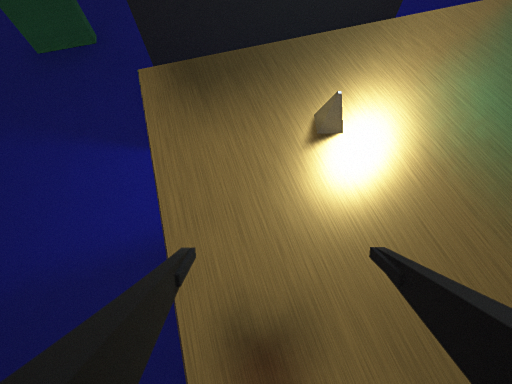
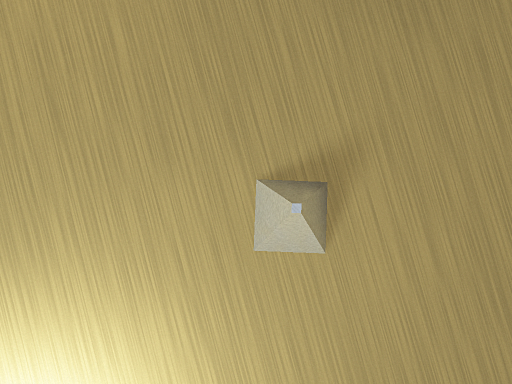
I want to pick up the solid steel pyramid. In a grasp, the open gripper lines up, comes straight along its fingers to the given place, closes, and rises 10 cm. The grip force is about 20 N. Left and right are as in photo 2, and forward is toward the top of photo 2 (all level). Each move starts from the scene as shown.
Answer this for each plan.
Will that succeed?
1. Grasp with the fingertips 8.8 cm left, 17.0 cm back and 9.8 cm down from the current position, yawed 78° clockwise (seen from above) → Yes
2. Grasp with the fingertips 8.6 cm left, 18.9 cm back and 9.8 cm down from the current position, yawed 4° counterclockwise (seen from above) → Yes
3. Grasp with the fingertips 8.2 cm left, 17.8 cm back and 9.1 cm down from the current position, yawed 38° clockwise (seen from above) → No
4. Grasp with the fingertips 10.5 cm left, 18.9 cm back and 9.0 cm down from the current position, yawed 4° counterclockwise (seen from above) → Yes
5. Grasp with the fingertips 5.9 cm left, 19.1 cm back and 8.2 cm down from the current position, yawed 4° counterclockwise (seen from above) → Yes
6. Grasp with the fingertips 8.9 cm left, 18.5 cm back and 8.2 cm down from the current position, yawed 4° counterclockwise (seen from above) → Yes
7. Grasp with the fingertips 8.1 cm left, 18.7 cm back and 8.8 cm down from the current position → Yes
